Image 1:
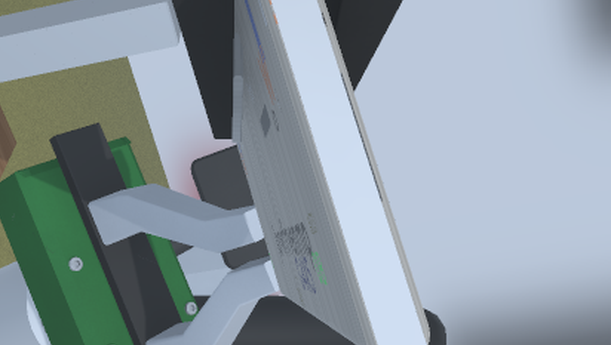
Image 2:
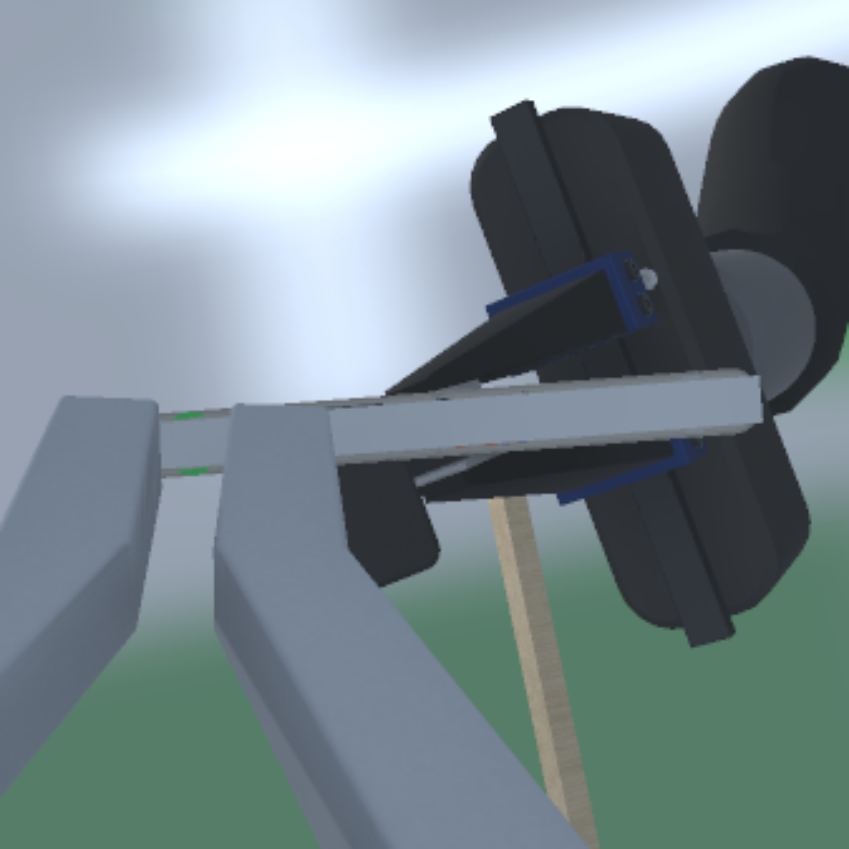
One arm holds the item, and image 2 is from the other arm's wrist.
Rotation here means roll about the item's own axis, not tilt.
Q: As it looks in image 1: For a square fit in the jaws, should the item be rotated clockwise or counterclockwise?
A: clockwise

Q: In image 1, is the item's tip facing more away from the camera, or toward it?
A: away

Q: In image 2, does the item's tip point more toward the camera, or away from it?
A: toward

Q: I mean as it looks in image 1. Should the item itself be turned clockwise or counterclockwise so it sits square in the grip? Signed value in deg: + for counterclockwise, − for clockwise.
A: -16

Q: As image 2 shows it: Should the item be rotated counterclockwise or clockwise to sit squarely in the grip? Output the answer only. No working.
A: counterclockwise

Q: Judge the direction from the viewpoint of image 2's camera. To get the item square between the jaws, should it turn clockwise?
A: no
